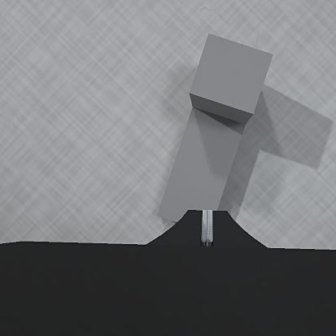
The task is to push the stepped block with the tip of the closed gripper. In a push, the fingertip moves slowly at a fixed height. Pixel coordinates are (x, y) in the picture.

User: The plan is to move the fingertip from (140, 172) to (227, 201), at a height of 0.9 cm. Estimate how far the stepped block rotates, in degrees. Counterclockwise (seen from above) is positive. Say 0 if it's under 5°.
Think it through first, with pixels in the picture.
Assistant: In the picture, it goes mostly right.
The center of mass is at (217, 120).
The push's line passes below the center of mass.
Pushing right, below the center of mass, turns it counterclockwise.
Answer: 39
